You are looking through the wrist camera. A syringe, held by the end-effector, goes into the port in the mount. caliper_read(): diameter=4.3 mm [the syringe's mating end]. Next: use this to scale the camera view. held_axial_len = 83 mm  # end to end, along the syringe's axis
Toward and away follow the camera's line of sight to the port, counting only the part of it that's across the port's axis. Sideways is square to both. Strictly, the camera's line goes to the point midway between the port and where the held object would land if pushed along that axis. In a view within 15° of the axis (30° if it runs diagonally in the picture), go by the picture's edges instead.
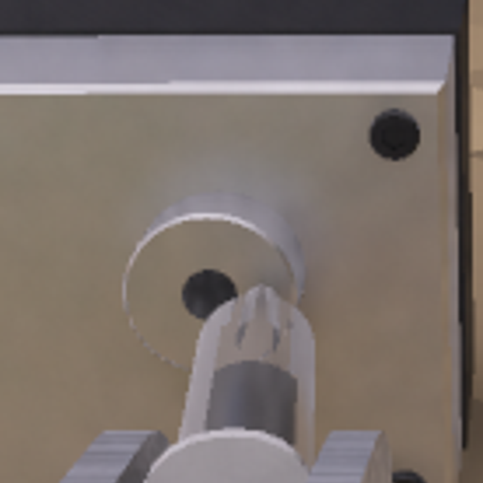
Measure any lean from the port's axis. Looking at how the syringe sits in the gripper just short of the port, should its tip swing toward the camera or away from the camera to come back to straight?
Its tip should swing 5° toward the camera.
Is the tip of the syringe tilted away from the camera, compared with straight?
Yes
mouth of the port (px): x=209, y=295
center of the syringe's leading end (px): x=261, y=301
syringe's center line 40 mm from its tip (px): x=247, y=438
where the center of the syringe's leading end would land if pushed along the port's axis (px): x=263, y=297
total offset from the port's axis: 5.5 mm
